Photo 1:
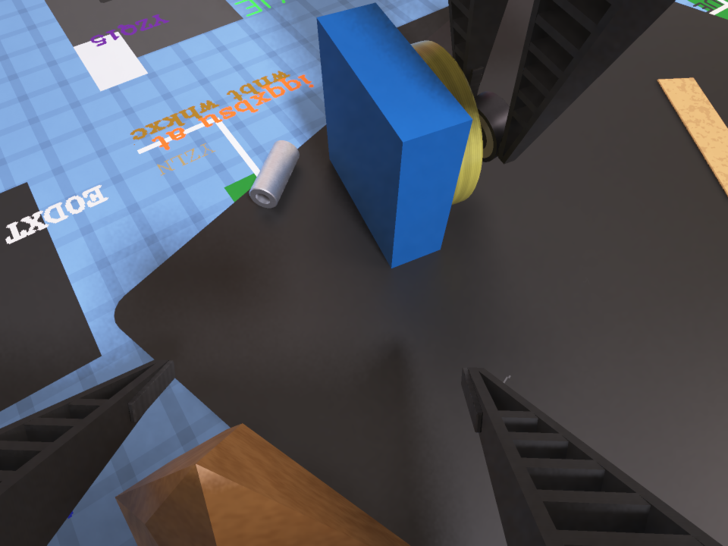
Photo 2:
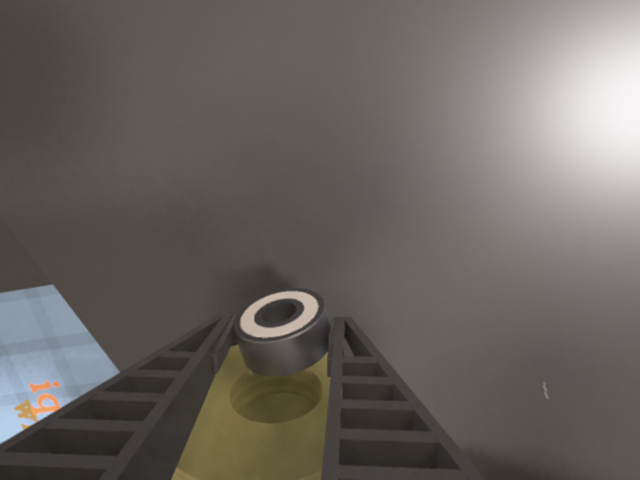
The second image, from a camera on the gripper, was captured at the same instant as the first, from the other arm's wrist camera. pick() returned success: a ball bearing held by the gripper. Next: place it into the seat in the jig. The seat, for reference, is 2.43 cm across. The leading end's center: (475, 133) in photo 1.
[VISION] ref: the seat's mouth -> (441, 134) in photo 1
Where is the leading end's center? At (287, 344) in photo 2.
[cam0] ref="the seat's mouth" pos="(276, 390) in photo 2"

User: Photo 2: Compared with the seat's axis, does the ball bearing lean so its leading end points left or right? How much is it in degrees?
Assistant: 10.7° right
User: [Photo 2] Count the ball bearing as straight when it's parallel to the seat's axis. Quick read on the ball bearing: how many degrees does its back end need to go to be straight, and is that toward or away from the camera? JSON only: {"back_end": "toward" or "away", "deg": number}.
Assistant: {"back_end": "away", "deg": 4.7}
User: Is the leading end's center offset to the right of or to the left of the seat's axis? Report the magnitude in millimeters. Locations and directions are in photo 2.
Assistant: 3 mm right
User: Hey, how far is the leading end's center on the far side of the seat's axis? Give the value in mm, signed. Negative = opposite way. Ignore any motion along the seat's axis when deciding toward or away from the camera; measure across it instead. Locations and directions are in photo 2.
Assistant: 1
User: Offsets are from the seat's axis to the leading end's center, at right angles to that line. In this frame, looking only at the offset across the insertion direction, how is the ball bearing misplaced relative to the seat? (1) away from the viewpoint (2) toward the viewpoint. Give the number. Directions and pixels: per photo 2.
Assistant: 1
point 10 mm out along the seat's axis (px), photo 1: (465, 127)
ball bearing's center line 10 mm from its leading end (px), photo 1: (495, 121)
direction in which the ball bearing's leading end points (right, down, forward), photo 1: [-0.82, 0.54, -0.18]
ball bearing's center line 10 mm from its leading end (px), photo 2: (279, 312)
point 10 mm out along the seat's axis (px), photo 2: (275, 357)
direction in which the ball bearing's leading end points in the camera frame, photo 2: [0.17, 0.90, 0.40]
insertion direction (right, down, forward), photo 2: [0.00, 0.95, 0.31]
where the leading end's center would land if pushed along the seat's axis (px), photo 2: (289, 386)
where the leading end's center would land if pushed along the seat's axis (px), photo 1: (445, 143)
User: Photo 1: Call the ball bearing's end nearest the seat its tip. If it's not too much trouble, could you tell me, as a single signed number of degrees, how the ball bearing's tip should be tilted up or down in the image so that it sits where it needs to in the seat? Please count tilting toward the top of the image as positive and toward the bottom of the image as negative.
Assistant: +11.6°
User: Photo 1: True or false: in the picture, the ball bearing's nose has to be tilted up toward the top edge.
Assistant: True
